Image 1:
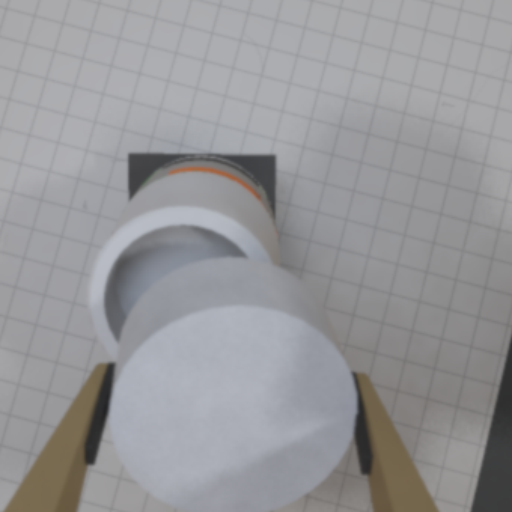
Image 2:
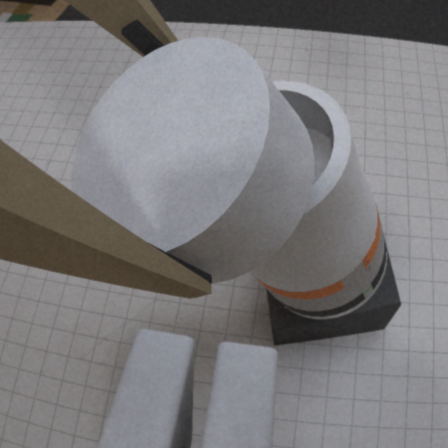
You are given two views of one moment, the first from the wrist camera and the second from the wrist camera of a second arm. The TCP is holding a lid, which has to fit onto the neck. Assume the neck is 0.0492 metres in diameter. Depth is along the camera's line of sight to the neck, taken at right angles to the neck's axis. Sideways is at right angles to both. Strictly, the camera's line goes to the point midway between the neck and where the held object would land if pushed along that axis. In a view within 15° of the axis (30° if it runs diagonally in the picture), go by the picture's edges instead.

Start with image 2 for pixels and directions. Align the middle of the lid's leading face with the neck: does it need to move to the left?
no

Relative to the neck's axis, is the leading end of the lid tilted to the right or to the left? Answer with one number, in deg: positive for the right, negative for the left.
+9

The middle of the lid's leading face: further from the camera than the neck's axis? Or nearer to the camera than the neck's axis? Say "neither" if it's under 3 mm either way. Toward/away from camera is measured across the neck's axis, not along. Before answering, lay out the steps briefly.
Image 2: leading end at (216, 181), neck at (262, 146)
Image 1: leading end at (227, 356), neck at (183, 302)
Let g be the gap along the axis, d the offset away from image 2's camera, and s the offset to the right in image 2
s ≈ -15.2 mm
In image 2 it looks -2.1 mm out along the axis: 0.63 g + 0.77 d + 0.07 s = -2.1
In image 1 it looks 13.8 mm across the axis (right is positive): -0.82 d - 0.57 s = 13.8
Solving: g = 6.0 mm, d = -6.3 mm
Answer: nearer

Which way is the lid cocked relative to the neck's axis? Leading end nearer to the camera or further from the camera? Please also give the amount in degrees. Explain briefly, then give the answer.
Leading end at (216, 181)
20 mm back along its center line: (172, 148)
If it were straight, that would be at (183, 138)
The difference has a component of 1.7 px nearer to the camera
At about 3.13 px/mm, that's 1.7 / 3.13 = 0.5 mm
Its back end leans asin(0.5 / 20) = 1° that way, so its leading end points further from the camera
Answer: 1 degree further
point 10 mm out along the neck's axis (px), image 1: (180, 315)
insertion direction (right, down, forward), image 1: [0.00, -0.20, 0.98]
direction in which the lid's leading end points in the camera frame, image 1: [-0.09, -0.34, 0.94]
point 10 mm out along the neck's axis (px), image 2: (250, 125)
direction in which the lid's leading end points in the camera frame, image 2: [0.42, 0.39, 0.82]
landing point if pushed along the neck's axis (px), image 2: (225, 192)
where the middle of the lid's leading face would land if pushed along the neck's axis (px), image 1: (228, 347)
